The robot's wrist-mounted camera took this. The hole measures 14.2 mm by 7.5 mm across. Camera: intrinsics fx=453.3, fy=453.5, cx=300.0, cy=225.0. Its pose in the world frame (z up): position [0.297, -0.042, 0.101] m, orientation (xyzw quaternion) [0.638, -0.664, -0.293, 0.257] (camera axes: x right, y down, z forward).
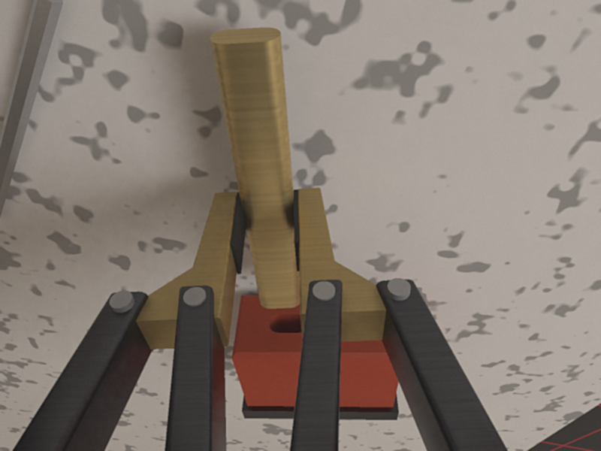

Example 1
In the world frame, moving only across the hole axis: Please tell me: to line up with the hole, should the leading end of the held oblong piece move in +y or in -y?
-y

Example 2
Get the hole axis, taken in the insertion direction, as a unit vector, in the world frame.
[-1.00, 0.00, 0.00]

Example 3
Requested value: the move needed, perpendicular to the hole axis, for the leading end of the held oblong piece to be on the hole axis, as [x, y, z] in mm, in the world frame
[0.0, -1.7, 0.5]

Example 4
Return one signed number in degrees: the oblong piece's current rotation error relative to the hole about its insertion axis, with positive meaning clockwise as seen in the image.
-2.8

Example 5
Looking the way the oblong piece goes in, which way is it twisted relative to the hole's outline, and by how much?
Counterclockwise, 2.8°

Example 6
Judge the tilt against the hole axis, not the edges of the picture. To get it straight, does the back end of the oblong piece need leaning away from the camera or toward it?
Toward the camera

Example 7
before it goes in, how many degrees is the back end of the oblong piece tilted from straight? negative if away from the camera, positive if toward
-1.7°

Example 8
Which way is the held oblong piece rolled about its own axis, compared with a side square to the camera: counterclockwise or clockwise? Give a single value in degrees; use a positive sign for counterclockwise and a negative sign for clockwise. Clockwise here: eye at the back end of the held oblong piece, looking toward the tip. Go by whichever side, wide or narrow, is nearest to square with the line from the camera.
-7.0

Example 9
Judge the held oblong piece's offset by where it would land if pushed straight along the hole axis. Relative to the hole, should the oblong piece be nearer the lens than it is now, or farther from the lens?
Nearer

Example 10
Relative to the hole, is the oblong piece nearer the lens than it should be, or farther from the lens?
Farther

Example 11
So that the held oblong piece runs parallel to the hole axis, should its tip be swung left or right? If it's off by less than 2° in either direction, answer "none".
none

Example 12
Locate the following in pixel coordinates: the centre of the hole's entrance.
(288, 323)

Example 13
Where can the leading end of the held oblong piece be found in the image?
(280, 298)

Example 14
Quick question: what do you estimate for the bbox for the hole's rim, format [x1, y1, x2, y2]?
[268, 314, 308, 332]

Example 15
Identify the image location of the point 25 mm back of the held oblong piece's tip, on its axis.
(273, 246)

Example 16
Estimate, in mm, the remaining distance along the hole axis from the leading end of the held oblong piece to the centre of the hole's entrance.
13.9 mm

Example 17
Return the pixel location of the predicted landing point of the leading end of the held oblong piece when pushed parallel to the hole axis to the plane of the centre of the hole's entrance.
(284, 322)
